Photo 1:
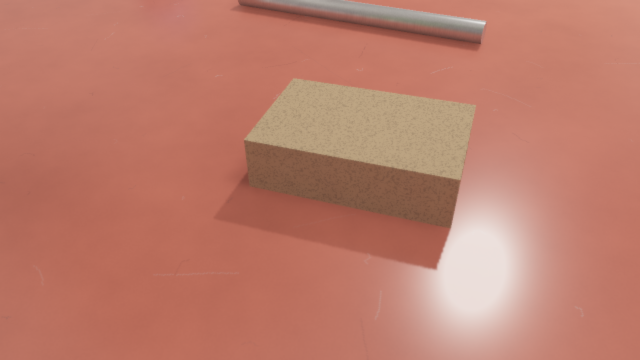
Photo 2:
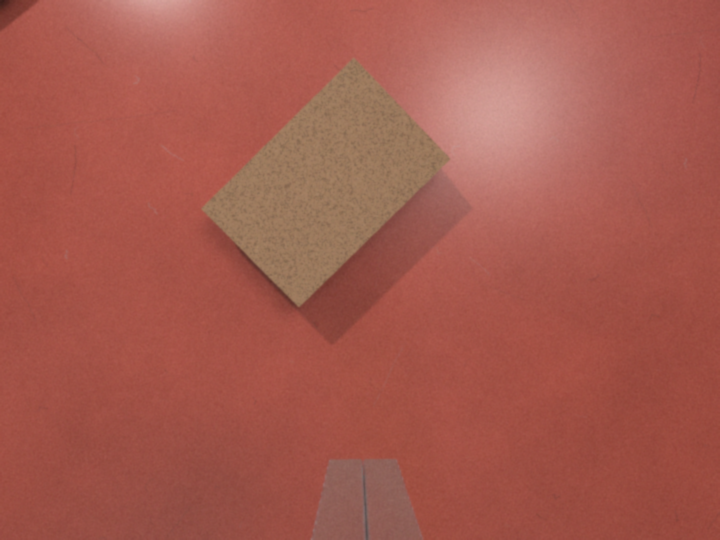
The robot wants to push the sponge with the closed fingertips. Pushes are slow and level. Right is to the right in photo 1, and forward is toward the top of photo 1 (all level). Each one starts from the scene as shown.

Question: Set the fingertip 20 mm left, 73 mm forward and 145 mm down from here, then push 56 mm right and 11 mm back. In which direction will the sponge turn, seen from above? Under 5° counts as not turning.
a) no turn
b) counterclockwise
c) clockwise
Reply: a

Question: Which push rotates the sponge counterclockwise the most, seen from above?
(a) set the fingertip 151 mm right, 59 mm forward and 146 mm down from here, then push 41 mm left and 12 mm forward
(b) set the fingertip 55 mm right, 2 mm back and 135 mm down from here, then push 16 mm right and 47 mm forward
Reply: (a)

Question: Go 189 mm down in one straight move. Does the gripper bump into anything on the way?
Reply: Yes.

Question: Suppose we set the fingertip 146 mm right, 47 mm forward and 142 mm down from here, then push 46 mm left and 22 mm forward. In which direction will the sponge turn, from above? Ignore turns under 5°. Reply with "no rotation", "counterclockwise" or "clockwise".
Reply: counterclockwise

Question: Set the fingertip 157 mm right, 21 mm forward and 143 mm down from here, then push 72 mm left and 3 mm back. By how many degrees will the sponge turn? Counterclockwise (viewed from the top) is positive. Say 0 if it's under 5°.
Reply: -26

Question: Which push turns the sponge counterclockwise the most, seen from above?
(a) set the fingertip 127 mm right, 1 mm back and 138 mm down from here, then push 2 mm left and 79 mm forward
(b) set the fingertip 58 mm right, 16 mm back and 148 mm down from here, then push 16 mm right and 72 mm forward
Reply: (a)
